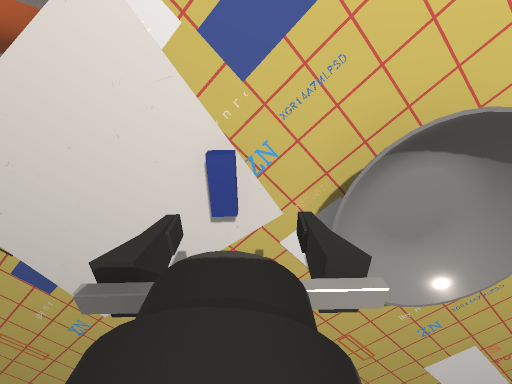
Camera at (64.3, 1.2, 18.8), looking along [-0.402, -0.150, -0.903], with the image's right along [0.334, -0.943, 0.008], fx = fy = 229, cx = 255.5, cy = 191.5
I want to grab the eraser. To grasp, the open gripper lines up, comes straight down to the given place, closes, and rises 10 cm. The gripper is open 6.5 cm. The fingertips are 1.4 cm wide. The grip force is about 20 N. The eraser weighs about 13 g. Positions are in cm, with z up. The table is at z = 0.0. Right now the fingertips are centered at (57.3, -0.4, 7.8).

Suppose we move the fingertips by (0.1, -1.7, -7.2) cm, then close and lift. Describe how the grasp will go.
A finger hits the eraser on the way in.
